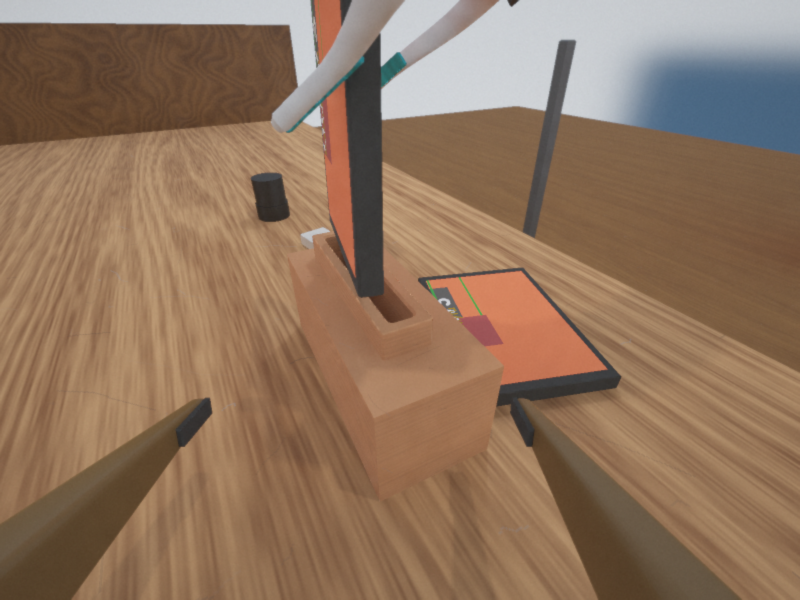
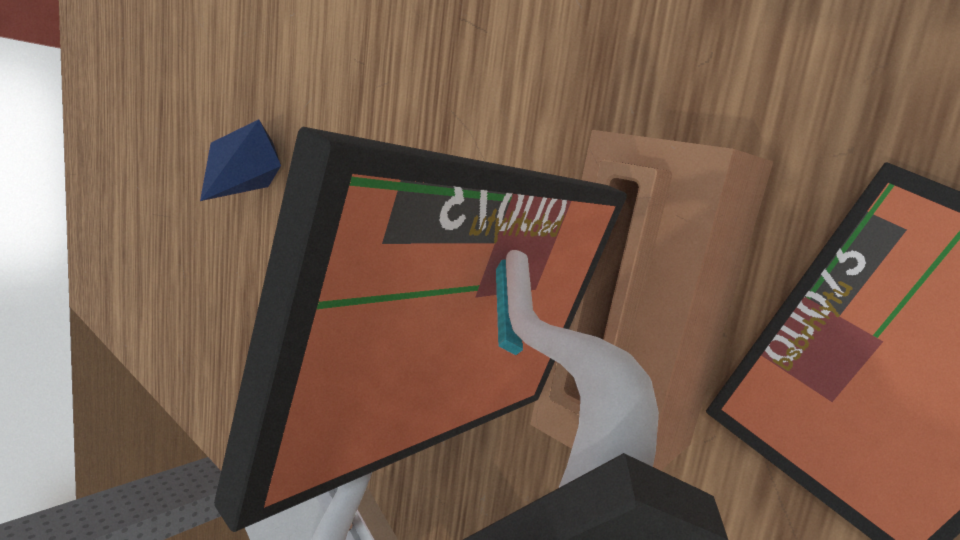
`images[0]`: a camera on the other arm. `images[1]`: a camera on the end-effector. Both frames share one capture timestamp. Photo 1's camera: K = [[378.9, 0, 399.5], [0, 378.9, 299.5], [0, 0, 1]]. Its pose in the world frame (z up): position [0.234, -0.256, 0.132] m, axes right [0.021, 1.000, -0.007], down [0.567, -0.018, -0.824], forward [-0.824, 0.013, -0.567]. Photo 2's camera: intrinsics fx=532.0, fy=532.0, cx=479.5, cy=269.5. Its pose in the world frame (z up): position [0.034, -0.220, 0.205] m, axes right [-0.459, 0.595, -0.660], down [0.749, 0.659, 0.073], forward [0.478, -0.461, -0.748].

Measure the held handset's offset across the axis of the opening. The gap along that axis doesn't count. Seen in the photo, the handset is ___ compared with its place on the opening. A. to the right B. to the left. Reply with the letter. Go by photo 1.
B

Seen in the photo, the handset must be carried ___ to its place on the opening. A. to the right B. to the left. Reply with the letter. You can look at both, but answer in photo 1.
A

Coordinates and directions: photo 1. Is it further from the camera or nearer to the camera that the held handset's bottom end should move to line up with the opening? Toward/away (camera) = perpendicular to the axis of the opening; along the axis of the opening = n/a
further

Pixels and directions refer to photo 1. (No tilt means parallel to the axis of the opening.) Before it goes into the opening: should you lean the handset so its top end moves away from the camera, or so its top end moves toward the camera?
toward

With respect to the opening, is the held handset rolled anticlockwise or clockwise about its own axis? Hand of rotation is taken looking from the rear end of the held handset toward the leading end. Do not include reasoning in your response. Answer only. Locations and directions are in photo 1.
clockwise

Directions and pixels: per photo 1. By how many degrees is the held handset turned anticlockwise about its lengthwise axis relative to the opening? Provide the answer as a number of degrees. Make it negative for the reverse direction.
-10

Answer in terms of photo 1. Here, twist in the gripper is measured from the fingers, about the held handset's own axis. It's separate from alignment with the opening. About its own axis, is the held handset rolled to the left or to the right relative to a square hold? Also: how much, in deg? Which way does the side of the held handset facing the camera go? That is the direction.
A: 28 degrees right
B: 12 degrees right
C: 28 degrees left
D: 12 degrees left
A

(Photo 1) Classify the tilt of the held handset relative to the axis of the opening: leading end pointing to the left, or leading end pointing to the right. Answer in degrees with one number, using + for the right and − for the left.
-1
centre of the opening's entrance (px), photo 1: x=361, y=269
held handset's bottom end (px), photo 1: x=351, y=250
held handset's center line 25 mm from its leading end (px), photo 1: x=347, y=183
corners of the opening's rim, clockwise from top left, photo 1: x=323, y=236, x=343, y=232, x=415, y=314, x=389, y=322
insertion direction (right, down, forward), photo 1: [0.01, 0.82, 0.57]
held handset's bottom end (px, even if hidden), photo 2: x=569, y=298
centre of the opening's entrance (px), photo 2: x=597, y=295
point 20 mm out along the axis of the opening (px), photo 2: x=562, y=302
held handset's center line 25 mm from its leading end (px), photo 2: x=523, y=306
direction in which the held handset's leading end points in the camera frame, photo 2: [0.62, -0.04, 0.78]
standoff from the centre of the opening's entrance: 9.7 mm
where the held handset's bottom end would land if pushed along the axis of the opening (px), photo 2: x=585, y=295
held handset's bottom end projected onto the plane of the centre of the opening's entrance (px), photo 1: x=353, y=273
